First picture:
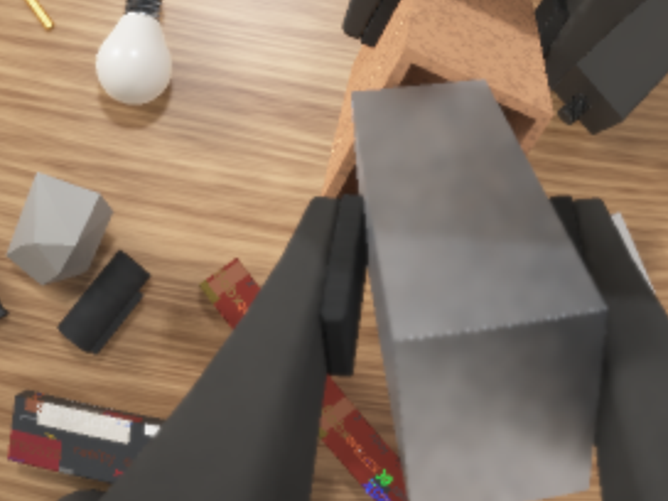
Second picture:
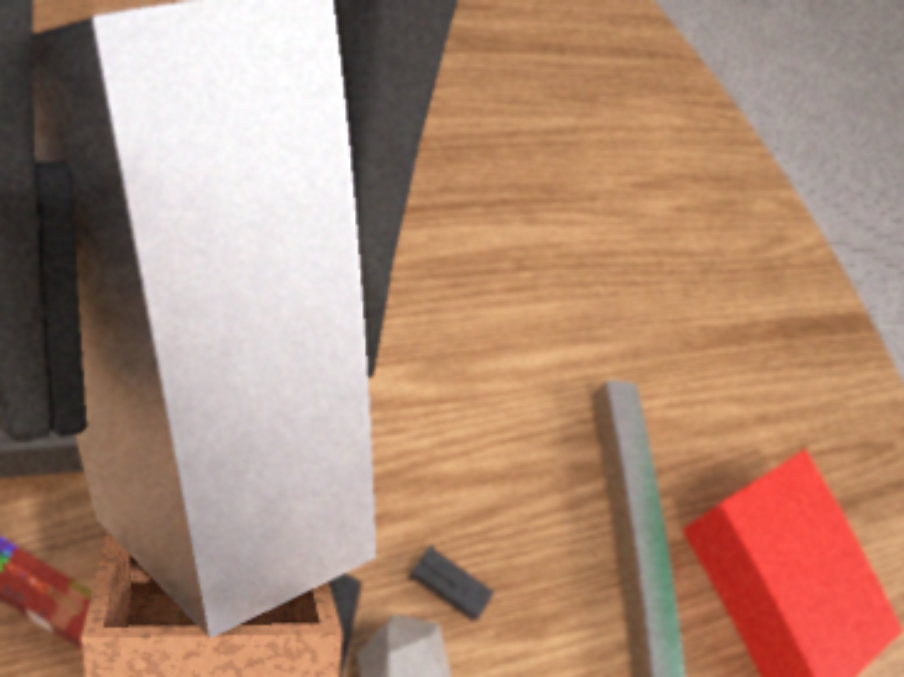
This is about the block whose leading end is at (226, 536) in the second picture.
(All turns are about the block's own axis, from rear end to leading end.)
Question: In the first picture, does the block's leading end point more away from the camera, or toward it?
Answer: Away

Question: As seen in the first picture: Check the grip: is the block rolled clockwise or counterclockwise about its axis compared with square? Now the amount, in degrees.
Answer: 2° counterclockwise

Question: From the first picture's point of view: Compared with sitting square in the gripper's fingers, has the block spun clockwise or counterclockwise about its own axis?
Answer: Counterclockwise
